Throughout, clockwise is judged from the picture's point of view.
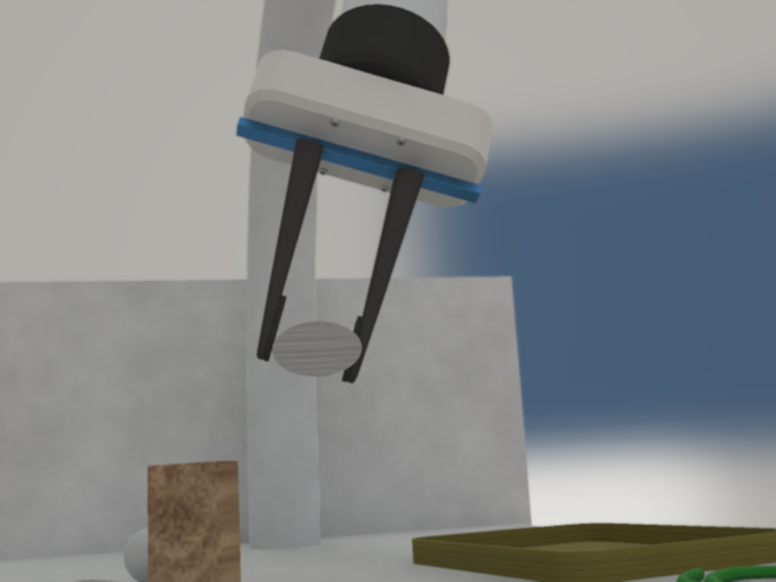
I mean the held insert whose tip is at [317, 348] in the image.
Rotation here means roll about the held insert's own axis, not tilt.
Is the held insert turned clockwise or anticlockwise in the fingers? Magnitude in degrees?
Anticlockwise, 17 degrees

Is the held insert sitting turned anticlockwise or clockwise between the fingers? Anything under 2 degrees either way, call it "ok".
Anticlockwise
